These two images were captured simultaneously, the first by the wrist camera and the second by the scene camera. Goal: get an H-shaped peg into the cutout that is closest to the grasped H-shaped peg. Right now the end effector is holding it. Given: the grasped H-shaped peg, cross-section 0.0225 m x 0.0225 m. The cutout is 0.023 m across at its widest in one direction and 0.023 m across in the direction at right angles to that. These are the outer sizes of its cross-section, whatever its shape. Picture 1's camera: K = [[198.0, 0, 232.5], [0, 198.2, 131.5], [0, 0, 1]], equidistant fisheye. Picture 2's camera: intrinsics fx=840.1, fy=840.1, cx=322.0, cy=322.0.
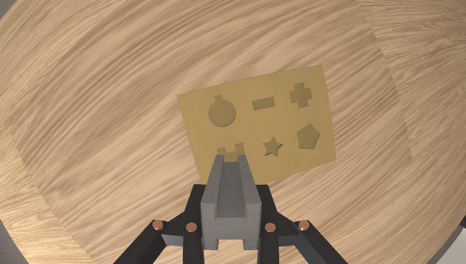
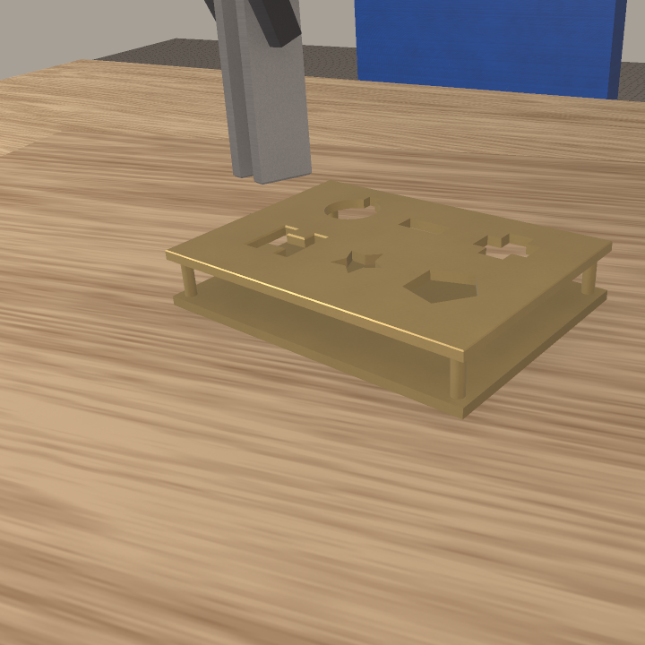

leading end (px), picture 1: [230, 168]
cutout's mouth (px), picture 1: [233, 157]
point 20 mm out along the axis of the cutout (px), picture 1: [235, 164]
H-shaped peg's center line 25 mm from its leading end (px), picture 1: [230, 178]
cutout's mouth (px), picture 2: [285, 240]
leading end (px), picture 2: [272, 175]
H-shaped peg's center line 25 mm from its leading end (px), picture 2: [266, 110]
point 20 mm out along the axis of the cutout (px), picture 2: [281, 192]
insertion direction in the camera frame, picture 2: [0.07, 0.88, 0.47]
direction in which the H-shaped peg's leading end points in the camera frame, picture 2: [0.07, 0.92, 0.38]
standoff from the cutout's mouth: 26.1 mm
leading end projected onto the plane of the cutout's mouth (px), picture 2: [278, 237]
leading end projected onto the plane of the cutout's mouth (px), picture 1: [228, 158]
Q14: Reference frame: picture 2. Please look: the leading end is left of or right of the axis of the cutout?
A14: left
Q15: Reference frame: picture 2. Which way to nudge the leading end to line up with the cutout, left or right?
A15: right
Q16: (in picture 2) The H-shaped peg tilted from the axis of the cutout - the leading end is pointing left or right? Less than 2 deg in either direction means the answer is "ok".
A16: ok
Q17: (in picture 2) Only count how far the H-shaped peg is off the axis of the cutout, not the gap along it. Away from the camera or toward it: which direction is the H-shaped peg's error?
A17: Away from the camera.
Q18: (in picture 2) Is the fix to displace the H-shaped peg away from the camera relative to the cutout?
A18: No
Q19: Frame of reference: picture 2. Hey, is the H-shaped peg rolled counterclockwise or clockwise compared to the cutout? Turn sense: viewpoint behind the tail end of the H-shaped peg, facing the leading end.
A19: clockwise
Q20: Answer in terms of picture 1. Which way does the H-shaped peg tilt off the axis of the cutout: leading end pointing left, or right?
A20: right
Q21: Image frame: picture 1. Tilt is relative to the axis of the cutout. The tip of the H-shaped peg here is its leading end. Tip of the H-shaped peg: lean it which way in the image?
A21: Left
